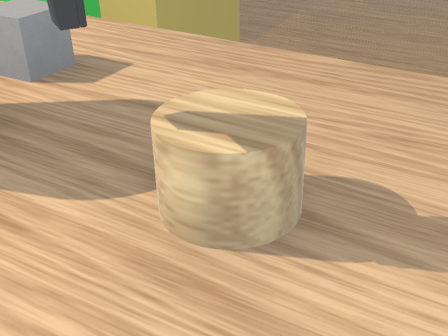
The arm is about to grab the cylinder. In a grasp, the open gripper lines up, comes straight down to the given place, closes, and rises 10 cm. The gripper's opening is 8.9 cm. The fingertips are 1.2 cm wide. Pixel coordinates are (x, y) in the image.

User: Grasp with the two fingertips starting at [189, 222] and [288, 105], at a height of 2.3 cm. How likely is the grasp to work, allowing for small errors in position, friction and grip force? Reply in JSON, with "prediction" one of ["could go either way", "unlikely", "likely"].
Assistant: {"prediction": "likely"}
